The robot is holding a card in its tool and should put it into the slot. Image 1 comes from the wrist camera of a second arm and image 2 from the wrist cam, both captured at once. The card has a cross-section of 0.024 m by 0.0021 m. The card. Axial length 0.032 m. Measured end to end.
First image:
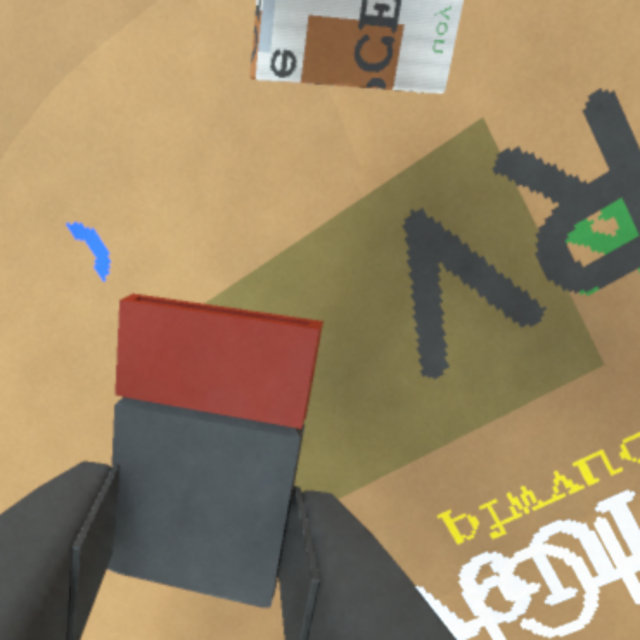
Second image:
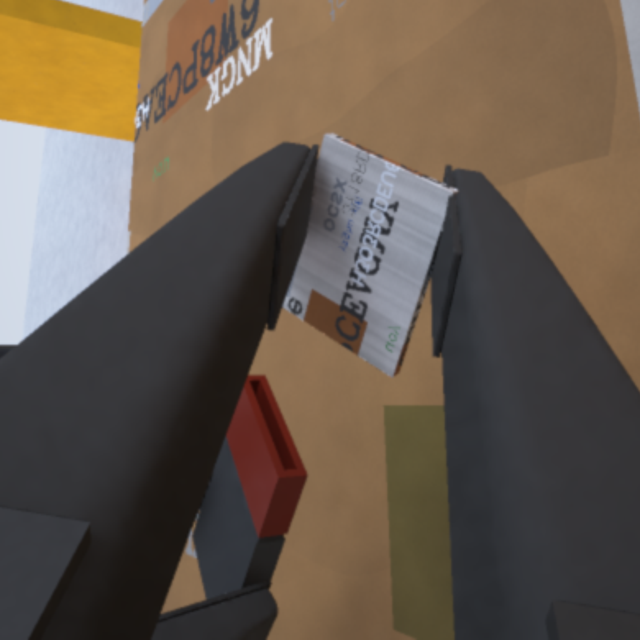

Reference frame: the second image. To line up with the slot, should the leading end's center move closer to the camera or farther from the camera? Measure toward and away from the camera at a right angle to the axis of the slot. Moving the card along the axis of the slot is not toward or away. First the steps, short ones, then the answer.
The second image: leading end at [336, 338], slot at [271, 421]
The first image: leading end at [349, 86], slot at [220, 310]
Let g be the gap along the axis, d the offset away from the second image's camera, and s the offset to the right in the second image
s ≈ 6.5 mm
In the second image it looks 15.2 mm out along the axis: 0.79 g + 0.62 d - 0.02 s = 15.2
In the first image it looks 12.0 mm across the axis (right is positive): -0.74 d + 0.67 s = 12.0
Solving: g = 27.5 mm, d = -10.3 mm
Final answer: farther

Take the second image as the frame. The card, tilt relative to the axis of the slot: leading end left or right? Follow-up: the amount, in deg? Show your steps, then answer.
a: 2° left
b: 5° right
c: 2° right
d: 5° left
Leading end at [336, 338]
30 mm back along its center line: [385, 172]
If it were straight, that would be at [392, 174]
The difference has a component of 7.4 px left
At about 6.51 px/mm, that's 7.4 / 6.51 = 1.1 mm
Its rear end leans asin(1.1 / 30) = 2° that way, so its leading end points right
Final answer: c

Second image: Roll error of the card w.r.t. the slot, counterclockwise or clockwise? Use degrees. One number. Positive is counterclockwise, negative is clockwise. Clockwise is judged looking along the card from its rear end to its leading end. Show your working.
Across its leading end, its midline runs from [283, 304] to [395, 376]
Matched to the slot, that would run from [312, 300] to [365, 384]
So it's rolled about 31° counterclockwise
Final answer: 31

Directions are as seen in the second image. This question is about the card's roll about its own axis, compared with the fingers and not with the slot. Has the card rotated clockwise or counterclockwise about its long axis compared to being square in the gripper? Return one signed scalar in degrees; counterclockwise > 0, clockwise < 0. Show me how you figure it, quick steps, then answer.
Across its leading end, its midline runs from [283, 304] to [395, 376]
Square in the fingers, that would run from [267, 319] to [406, 357]
So it's rolled about 31° clockwise
Final answer: -31
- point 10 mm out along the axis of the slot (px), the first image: [229, 233]
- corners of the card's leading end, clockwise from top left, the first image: [249, 79], [255, 79], [444, 93], [434, 93]
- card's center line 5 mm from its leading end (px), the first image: [356, 35]
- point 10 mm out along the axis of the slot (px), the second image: [284, 378]
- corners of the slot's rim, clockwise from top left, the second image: [249, 380], [260, 380], [296, 468], [284, 470]
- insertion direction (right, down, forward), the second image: [-0.30, 0.91, 0.29]
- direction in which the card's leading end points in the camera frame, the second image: [-0.26, 0.92, 0.28]
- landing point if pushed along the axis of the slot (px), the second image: [292, 469]
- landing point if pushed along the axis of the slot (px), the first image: [309, 323]
